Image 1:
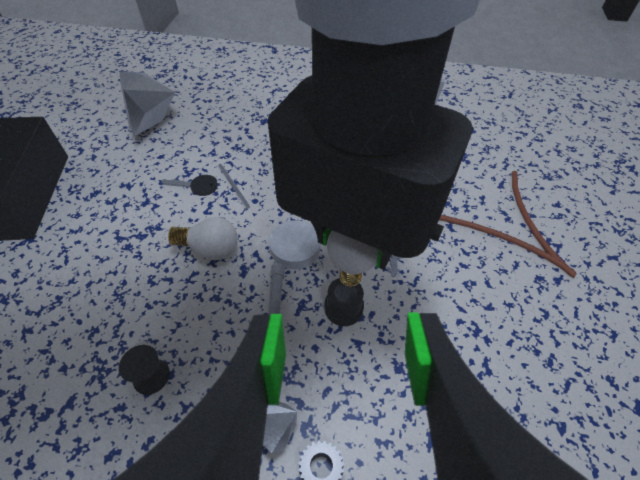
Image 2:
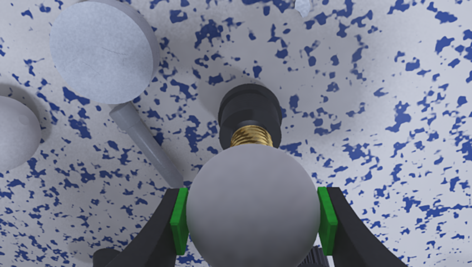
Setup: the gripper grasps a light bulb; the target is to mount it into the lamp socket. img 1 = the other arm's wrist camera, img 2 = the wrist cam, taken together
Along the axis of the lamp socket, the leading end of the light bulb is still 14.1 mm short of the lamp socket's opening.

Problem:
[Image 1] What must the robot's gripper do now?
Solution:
Shift the light bulb 2.3 mm left and 5.2 mm closer to the camera. Then slide it straight in.
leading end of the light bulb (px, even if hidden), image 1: [350, 277]
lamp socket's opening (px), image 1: [345, 292]
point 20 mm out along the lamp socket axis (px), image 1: [347, 279]
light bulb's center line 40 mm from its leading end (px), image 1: [354, 245]
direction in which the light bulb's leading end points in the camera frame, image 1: [-0.02, 0.62, 0.78]
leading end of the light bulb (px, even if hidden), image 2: [251, 142]
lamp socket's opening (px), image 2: [250, 137]
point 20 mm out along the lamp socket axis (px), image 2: [250, 163]
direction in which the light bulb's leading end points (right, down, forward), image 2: [0.04, -0.46, 0.89]
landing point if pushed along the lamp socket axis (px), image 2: [250, 126]
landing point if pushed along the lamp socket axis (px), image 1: [349, 287]
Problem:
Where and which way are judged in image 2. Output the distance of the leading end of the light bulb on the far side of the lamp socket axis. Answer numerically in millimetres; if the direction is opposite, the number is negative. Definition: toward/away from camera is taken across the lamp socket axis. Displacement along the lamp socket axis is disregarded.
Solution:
-5.7
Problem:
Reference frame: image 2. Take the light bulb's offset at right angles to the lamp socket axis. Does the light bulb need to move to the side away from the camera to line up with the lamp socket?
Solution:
Yes
